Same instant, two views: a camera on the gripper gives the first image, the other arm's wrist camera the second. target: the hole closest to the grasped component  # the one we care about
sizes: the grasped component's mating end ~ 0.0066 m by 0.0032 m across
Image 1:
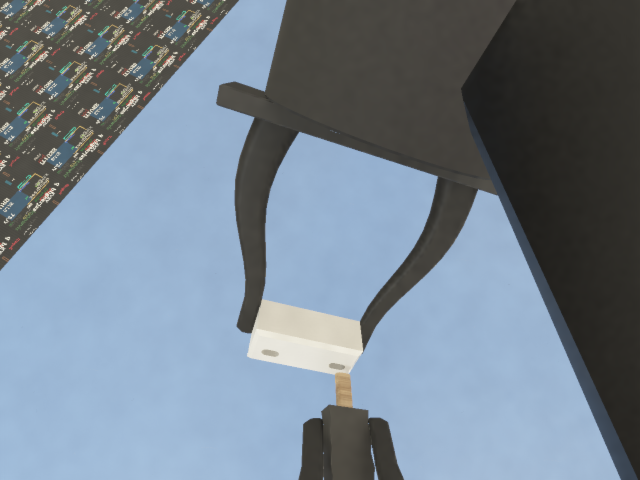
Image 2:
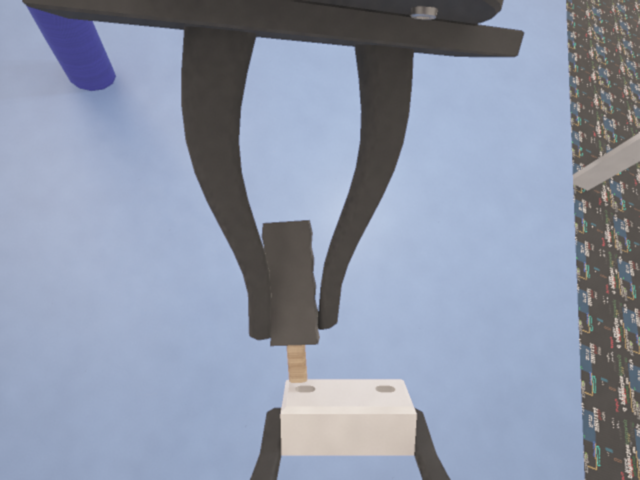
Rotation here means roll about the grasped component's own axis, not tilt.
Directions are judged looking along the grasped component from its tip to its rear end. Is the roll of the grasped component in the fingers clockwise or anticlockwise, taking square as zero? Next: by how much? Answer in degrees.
23° anticlockwise
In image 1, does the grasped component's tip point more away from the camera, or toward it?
away
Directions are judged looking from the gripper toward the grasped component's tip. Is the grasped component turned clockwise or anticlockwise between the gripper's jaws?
clockwise
